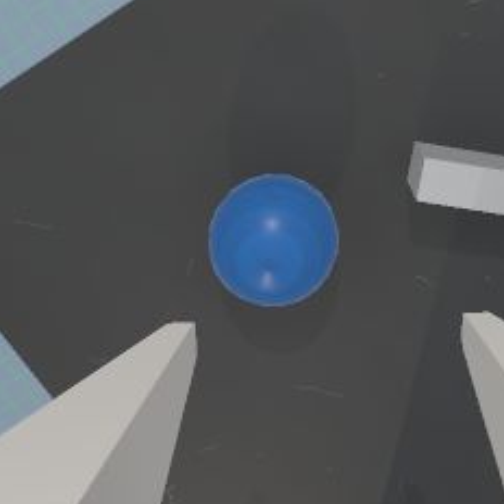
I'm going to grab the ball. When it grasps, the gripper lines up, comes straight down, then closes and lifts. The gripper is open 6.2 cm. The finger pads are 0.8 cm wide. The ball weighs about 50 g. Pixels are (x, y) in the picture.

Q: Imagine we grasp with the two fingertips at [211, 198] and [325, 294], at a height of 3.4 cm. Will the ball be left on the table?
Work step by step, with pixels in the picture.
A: Way in: clear.
The fingers overlap it by 2.0 cm from their tips.
Width at the pads: 5.1 cm
Once gripped, the pads press on it about 10° from head-on.
Weight: about 50 g
Center of mass: [274, 239], 0.2 cm horizontally from the middle of where it's gripped
The pads can hold that.
Answer: No.
